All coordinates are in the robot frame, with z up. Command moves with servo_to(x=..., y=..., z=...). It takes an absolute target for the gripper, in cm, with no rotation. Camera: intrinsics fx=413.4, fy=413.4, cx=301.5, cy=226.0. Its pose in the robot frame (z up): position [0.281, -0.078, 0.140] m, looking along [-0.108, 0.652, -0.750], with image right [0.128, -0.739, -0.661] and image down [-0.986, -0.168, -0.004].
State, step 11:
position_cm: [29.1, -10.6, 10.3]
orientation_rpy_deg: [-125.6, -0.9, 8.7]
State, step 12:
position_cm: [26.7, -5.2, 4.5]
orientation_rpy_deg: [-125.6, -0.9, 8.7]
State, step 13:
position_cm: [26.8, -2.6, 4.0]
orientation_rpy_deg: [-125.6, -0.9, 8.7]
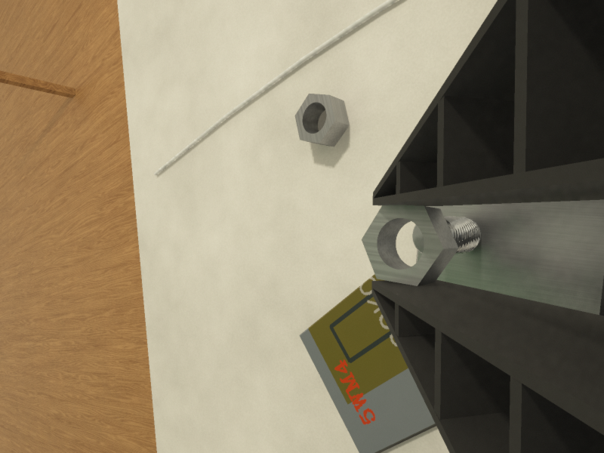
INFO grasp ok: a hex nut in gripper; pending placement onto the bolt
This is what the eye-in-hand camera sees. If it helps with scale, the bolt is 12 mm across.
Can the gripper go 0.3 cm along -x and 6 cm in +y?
servo_to(x=26.5, y=3.4, z=4.0)
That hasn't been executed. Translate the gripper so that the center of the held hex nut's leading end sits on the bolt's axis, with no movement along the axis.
servo_to(x=27.0, y=-2.5, z=4.0)
